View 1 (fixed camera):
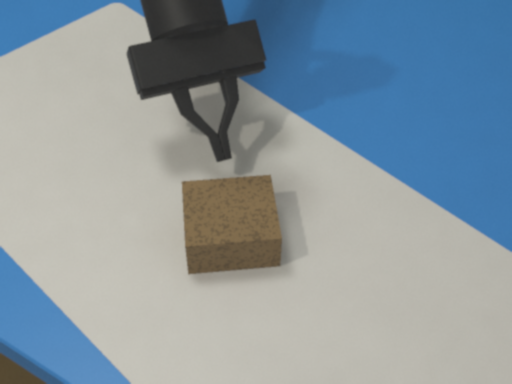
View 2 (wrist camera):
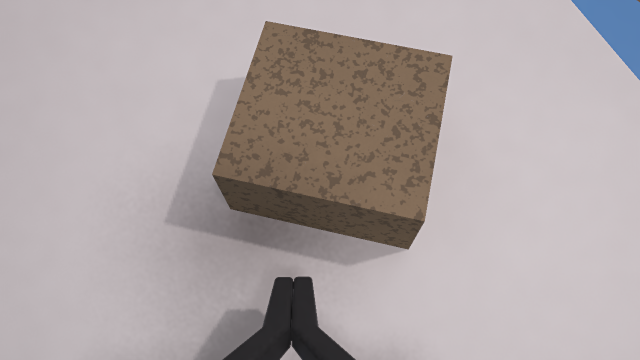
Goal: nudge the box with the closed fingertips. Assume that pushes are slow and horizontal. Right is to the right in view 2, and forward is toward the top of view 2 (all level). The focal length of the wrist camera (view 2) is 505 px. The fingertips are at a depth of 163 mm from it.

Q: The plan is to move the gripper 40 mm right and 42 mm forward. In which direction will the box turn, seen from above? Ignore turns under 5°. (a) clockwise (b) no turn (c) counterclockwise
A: c

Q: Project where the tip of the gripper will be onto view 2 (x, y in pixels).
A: (408, 169)
